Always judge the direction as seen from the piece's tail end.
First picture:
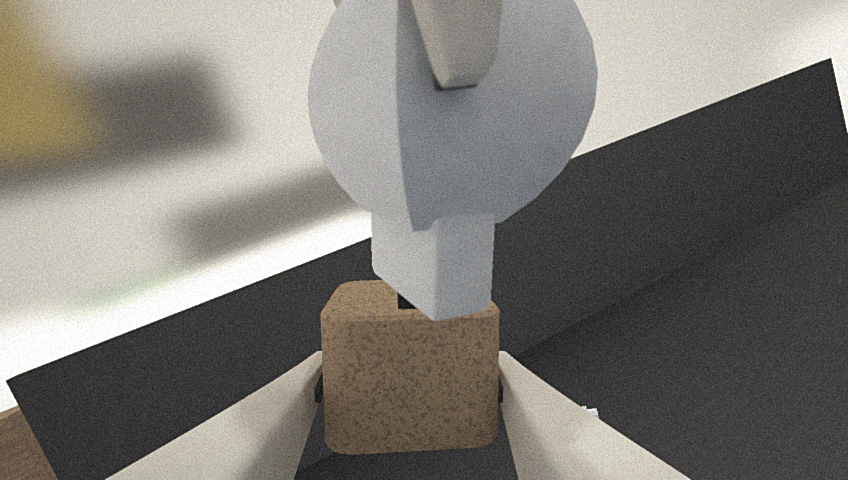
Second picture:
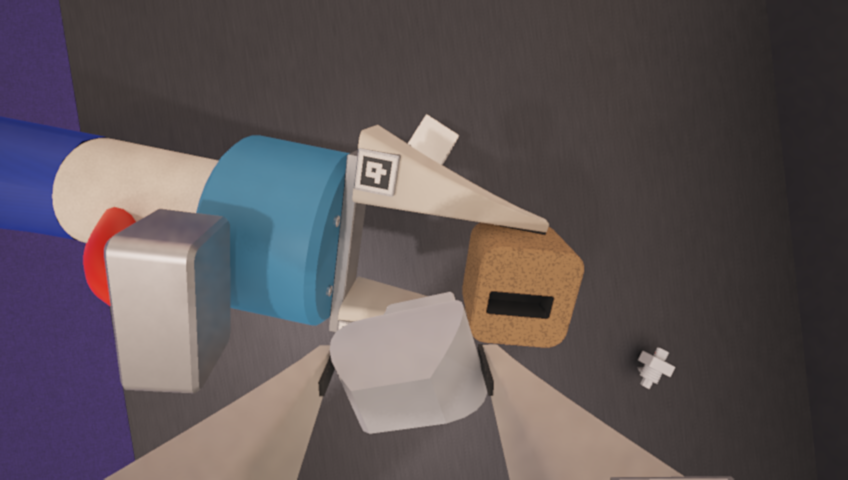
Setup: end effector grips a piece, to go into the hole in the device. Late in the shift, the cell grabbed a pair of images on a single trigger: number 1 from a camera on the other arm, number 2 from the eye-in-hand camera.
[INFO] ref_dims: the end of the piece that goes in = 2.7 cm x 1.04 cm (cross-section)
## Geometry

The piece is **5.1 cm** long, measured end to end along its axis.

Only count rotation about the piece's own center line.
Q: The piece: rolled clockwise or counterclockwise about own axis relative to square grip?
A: counterclockwise
